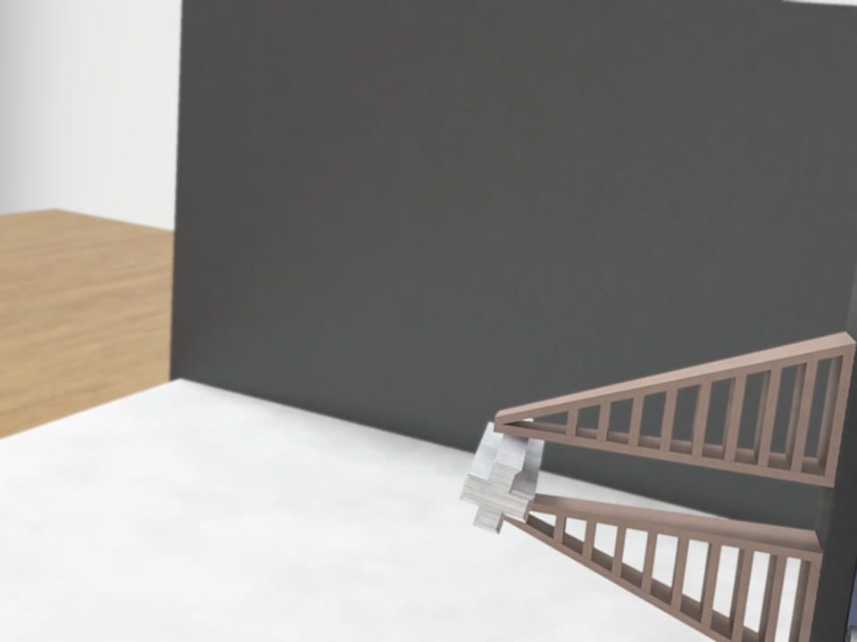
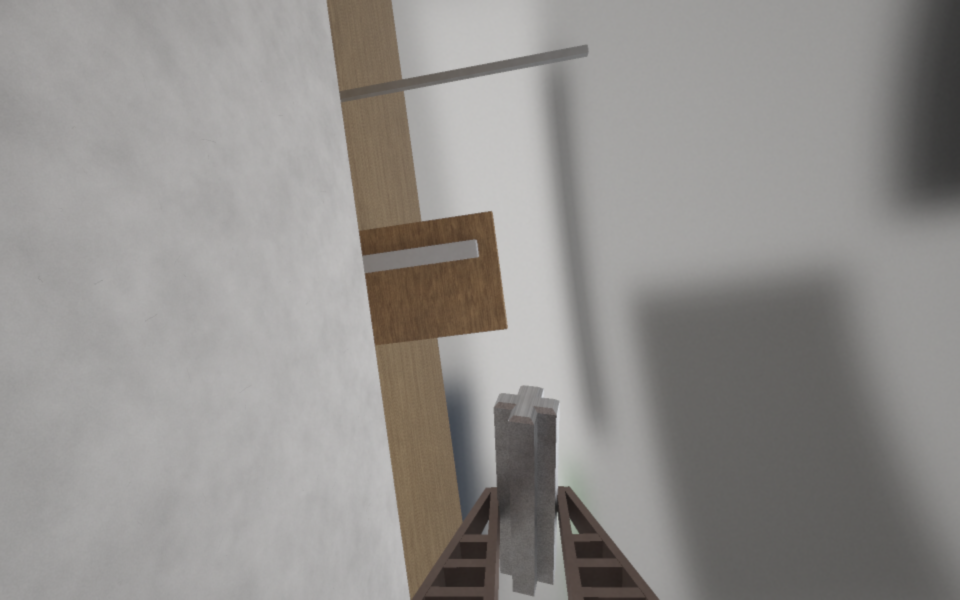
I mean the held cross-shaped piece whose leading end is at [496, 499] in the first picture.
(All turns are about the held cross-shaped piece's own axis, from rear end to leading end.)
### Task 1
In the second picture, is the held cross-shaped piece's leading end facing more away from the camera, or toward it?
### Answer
toward

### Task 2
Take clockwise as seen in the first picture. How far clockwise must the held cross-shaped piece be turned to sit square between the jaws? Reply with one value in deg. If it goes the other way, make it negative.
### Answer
-12
